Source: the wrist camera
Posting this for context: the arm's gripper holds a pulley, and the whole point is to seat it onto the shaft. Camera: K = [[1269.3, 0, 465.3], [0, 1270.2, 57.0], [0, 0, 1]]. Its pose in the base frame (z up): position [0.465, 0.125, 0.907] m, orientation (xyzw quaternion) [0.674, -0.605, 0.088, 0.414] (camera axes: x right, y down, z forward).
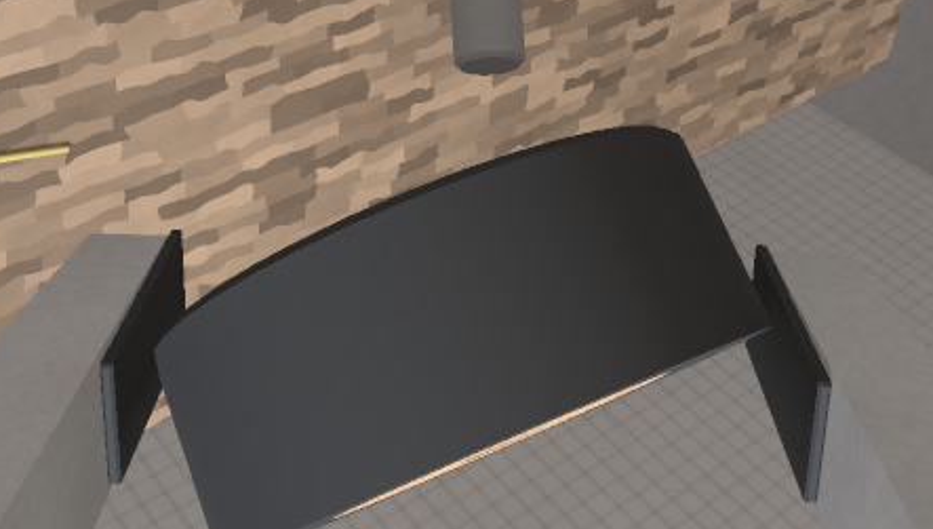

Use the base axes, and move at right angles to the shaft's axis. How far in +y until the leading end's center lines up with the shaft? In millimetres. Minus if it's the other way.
-6.5
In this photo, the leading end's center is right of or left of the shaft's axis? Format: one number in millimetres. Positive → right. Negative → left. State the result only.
-6.8
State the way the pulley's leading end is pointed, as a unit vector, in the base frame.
[0.57, 0.02, -0.82]
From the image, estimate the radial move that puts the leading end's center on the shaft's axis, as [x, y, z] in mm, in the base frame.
[0.7, -6.5, 3.0]
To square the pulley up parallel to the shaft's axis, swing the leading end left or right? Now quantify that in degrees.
right, 19°
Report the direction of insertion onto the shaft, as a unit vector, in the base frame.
[0.72, -0.23, -0.66]
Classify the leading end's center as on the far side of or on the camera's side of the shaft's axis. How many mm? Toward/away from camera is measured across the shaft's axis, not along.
camera's side, 2.2 mm
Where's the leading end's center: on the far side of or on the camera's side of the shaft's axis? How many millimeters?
camera's side, 2.2 mm
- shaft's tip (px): (490, 66)
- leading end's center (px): (423, 247)
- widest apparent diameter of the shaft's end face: 61 px
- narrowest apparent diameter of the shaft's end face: 18 px
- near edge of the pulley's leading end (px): (408, 187)
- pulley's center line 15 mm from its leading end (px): (491, 415)
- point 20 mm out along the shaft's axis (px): (504, 286)
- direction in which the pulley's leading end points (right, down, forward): [-0.38, -0.88, 0.29]
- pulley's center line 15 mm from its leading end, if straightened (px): (432, 429)
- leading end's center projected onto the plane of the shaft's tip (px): (414, 63)
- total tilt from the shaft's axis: 19°
